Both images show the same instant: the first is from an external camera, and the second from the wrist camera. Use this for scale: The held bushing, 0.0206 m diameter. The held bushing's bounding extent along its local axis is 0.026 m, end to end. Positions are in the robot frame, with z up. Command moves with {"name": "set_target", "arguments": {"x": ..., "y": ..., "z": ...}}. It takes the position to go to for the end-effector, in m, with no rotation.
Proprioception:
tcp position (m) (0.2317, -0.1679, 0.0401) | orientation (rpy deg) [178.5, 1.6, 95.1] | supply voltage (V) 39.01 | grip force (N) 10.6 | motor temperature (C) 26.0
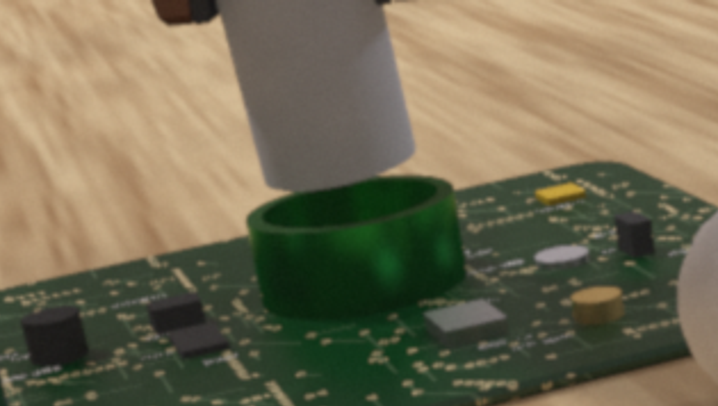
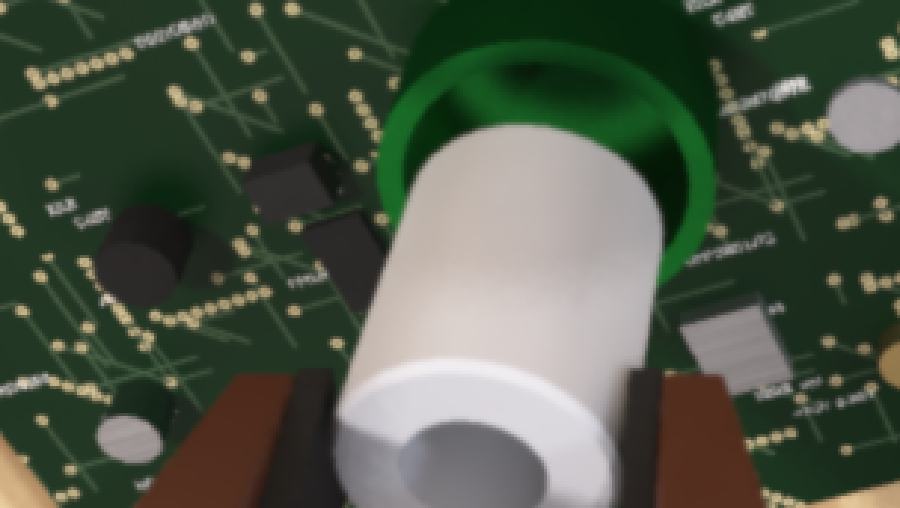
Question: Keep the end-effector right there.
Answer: {"name": "set_target", "arguments": {"x": 0.2317, "y": -0.1679, "z": 0.0401}}
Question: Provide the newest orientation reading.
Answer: [178.5, 1.6, 95.1]
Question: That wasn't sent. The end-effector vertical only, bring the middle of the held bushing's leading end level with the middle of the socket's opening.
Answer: {"name": "set_target", "arguments": {"x": 0.2317, "y": -0.1679, "z": 0.0348}}
